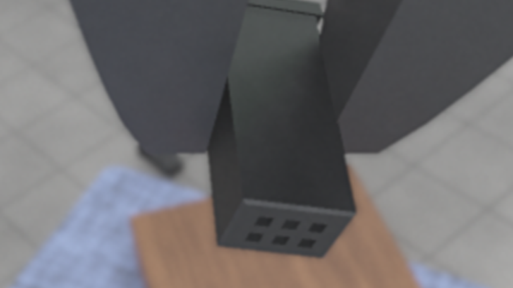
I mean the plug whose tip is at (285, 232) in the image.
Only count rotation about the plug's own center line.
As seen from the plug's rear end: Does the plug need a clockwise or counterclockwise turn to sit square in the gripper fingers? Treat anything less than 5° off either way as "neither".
Clockwise
